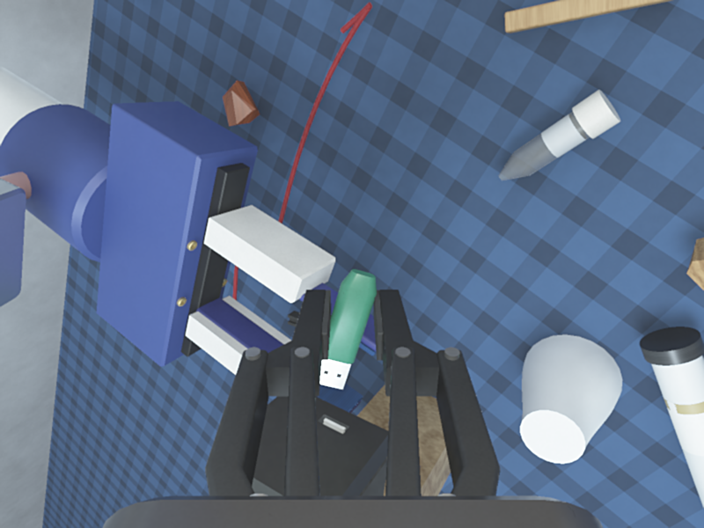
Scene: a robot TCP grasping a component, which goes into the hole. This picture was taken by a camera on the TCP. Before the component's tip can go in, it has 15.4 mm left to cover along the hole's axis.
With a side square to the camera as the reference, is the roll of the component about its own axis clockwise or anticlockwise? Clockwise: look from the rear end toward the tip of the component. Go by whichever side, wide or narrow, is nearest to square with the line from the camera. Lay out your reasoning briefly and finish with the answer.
Across its tip, its midline runs from (314, 379) to (343, 386)
Square to the camera, that would run from (314, 378) to (342, 388)
So it's rolled about 8° anticlockwise
Answer: anticlockwise
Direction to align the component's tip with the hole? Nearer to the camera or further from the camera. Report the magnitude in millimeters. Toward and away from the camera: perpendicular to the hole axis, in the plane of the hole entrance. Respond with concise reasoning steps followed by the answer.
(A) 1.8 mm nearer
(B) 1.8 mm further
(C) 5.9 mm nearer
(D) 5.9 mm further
Tip at (328, 383), hole at (333, 423)
Gap along the axis ≈ 15.4 mm
Pushed straight in, it lands at (326, 413)
Its miss has a component of 10.2 px further from the camera
Scale that way ≈ 1.72 px/mm
Offset = 10.2 / 1.72 = 5.9 mm
Answer: C
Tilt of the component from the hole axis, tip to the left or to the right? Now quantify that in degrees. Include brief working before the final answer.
Tip at (328, 383)
30 mm back along its center line: (349, 317)
If it were straight, that would be at (332, 319)
The difference has a component of 17.2 px to the right
At about 2.62 px/mm, that's 17.2 / 2.62 = 6.6 mm
Its rear end leans asin(6.6 / 30) = 13° that way, so its tip points to the left
Answer: 13 degrees left
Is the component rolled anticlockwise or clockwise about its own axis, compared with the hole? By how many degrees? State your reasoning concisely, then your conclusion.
Across its tip, its midline runs from (314, 379) to (343, 386)
Matched to the hole, that would run from (316, 376) to (341, 390)
So it's rolled about 31° anticlockwise
Answer: 31 degrees anticlockwise
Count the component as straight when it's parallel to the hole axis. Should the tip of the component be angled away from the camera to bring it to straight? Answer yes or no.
yes
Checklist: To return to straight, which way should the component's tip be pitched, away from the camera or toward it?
The tip should be pitched 8° away from the camera.
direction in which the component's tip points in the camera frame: [-0.28, 0.92, 0.27]
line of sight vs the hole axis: 47 degrees
